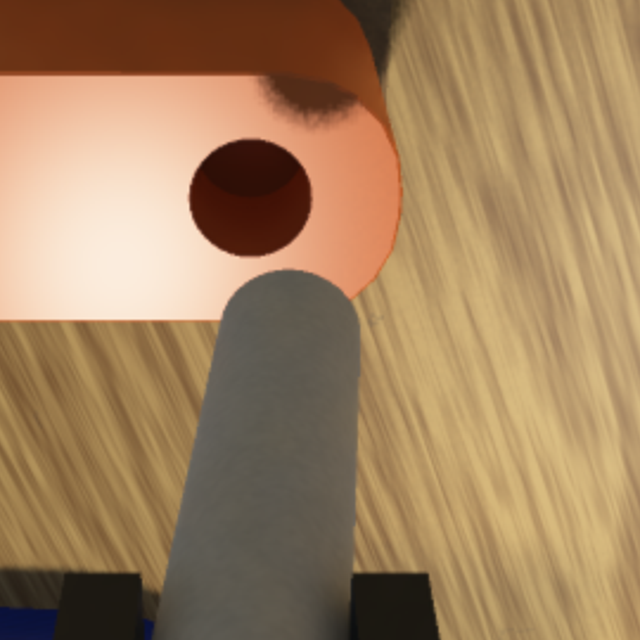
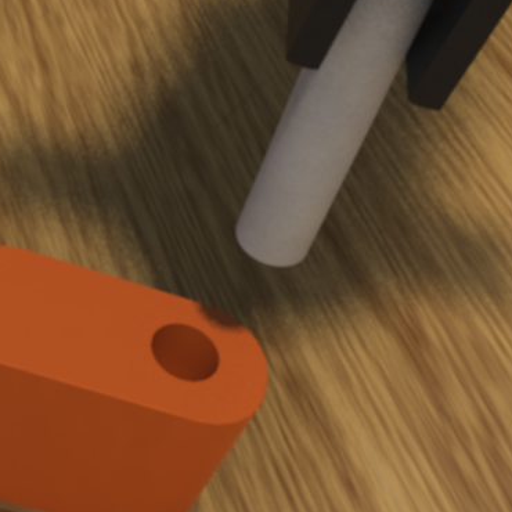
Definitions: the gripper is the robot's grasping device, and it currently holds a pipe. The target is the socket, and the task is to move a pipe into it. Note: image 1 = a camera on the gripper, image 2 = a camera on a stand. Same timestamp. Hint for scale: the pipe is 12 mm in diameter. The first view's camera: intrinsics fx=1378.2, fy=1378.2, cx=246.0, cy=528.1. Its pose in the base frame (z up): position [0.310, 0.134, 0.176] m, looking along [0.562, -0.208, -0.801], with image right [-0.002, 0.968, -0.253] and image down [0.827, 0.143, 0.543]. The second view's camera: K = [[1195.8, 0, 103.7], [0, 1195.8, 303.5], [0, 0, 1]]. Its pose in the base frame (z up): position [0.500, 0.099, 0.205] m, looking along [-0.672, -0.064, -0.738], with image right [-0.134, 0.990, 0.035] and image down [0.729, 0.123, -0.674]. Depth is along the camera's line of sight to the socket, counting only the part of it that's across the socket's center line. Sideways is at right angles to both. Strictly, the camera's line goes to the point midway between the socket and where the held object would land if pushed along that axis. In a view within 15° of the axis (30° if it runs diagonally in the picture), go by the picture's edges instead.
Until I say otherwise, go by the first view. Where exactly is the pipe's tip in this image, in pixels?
x=289, y=334
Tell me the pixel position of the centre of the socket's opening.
x=250, y=199
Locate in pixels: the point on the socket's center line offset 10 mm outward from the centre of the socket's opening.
x=250, y=236
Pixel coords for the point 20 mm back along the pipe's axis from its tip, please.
x=274, y=461
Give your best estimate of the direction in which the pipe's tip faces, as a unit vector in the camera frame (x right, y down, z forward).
[0.08, -0.57, 0.81]
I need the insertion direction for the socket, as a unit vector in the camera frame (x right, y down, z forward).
[0.00, -0.56, 0.83]
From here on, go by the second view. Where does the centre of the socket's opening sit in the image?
x=185, y=352
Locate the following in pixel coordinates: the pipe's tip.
x=272, y=237
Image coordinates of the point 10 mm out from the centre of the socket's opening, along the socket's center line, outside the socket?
x=204, y=317
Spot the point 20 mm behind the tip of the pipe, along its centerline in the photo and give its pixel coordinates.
x=314, y=145
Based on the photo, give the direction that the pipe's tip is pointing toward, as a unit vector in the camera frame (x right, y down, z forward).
[-0.20, 0.63, 0.75]
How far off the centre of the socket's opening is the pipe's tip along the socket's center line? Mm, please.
31.8 mm
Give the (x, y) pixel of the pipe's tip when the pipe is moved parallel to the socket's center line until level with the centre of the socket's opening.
x=202, y=356
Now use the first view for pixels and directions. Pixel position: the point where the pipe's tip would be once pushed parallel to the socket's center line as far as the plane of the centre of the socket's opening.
x=282, y=197
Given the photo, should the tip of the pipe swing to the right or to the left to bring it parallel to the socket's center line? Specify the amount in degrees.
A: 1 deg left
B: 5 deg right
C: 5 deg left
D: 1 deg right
C
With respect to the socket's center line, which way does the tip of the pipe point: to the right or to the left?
right
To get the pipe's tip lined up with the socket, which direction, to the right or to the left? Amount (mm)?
3.3 mm left
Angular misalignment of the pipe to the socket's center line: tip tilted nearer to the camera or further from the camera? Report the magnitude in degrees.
1 deg nearer
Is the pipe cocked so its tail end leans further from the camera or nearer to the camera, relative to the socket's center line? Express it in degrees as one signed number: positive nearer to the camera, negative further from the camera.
-1
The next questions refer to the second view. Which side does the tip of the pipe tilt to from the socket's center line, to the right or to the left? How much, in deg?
4 deg right
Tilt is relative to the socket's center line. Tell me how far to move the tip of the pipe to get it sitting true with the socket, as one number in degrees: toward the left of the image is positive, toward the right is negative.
4°
